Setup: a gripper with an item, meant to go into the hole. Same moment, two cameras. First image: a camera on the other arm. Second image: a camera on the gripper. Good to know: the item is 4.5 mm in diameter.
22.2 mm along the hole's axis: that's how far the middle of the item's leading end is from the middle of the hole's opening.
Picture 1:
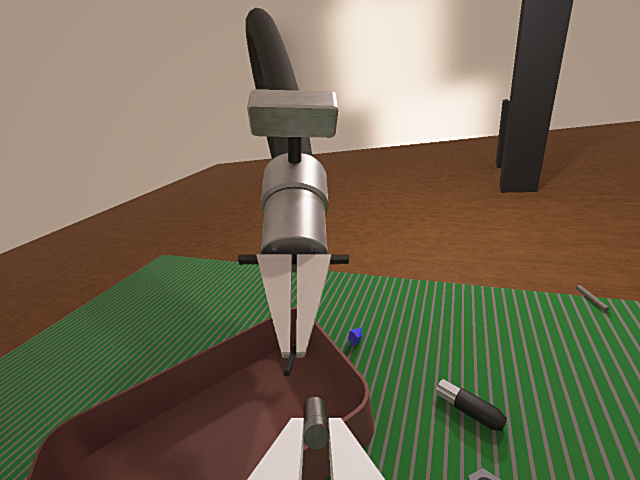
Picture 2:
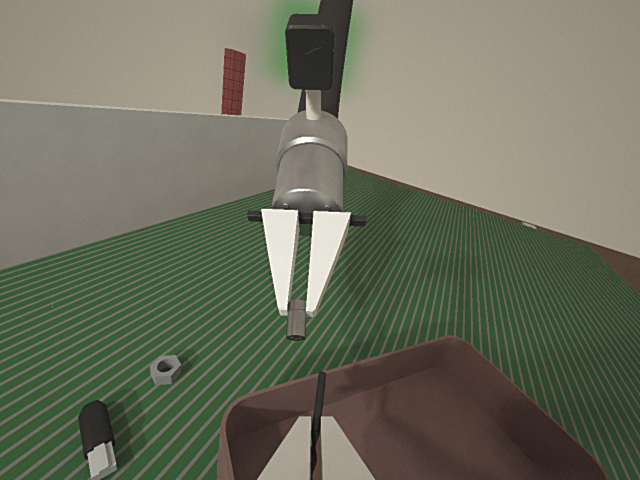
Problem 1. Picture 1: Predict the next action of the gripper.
Swing the item's tail end 8° left and 6° away from the camera, pivoting on its leading end. Shift the item 17.0 mm right and 9.7 mm away from the camera. Then slide it straight in.
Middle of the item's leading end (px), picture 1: (286,373)
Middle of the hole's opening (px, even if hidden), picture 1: (314,408)
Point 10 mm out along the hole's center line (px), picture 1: (313,398)
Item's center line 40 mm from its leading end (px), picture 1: (296,344)
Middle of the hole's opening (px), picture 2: (295,338)
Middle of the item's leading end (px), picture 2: (322,372)
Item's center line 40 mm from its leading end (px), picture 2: (312,460)
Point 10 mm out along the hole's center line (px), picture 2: (295,354)
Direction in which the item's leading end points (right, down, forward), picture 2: [0.14, -0.74, 0.65]
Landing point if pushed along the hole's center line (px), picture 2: (322,333)
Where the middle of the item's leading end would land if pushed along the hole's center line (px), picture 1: (284,391)
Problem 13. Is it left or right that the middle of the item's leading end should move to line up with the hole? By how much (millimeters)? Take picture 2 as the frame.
Left, 16.6 mm
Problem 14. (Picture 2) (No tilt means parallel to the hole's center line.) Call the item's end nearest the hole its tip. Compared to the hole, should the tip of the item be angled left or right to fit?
Left.
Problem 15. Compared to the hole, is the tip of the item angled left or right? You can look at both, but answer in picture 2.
Right.
